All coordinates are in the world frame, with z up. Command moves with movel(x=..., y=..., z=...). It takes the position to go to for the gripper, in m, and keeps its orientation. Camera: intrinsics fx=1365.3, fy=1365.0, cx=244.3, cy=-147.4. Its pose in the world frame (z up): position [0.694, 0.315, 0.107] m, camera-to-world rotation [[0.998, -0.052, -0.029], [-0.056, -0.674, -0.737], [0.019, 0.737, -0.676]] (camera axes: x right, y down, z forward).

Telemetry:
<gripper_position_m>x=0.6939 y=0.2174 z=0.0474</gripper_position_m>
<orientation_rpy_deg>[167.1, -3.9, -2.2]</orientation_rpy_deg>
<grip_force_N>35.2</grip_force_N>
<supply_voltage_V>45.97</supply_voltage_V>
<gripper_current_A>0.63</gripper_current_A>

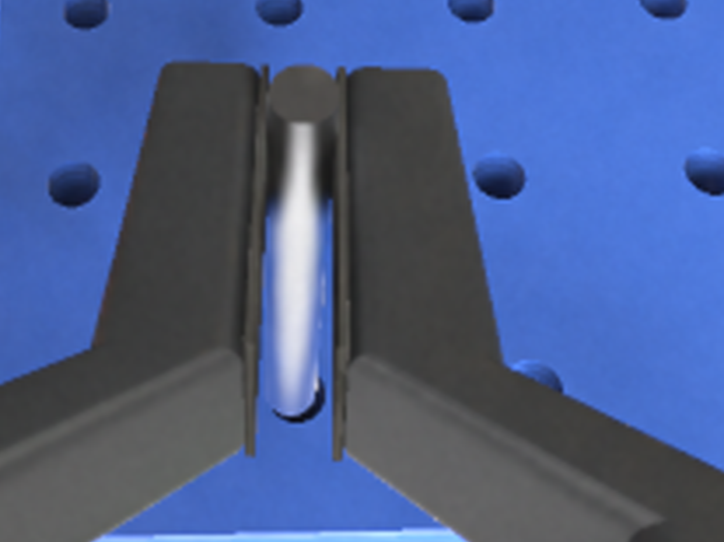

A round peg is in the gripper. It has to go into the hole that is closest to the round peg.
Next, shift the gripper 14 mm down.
movel(x=0.6939, y=0.2174, z=0.0334)

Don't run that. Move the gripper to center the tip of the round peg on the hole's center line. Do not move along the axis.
movel(x=0.6949, y=0.2173, z=0.0443)
